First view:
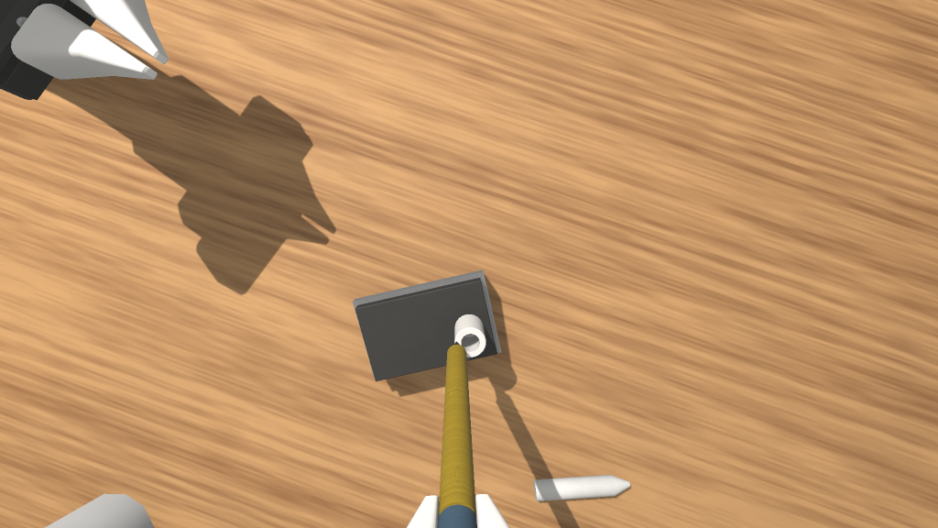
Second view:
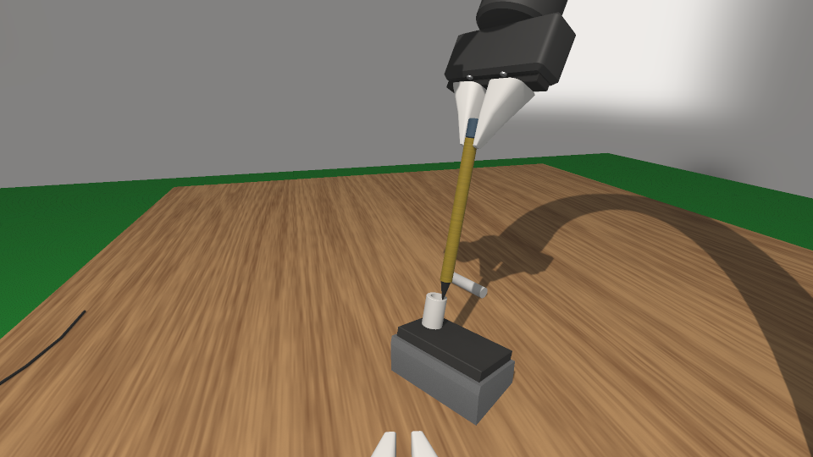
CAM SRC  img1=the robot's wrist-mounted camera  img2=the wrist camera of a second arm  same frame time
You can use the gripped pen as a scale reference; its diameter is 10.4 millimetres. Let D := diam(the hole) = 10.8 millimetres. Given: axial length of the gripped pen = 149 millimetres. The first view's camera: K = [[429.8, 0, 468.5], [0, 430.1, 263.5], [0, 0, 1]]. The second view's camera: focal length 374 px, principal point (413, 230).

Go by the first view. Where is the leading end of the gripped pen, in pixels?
(456, 342)

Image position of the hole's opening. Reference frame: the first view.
(470, 342)

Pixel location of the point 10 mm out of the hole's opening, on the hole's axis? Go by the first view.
(471, 349)

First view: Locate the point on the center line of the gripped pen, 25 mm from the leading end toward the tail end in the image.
(456, 359)

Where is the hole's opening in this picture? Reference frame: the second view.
(436, 296)

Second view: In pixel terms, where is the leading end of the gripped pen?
(442, 299)

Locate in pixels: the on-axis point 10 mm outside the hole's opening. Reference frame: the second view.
(438, 285)

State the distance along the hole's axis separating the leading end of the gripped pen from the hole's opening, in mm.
0.2

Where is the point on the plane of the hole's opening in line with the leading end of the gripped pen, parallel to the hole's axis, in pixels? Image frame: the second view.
(442, 299)

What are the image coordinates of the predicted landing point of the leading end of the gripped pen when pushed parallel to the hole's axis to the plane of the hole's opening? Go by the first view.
(456, 342)

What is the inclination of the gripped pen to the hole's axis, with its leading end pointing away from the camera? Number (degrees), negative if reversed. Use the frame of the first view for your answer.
0

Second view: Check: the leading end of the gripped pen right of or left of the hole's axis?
Right

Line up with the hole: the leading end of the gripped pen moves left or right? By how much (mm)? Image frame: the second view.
5.2 mm left
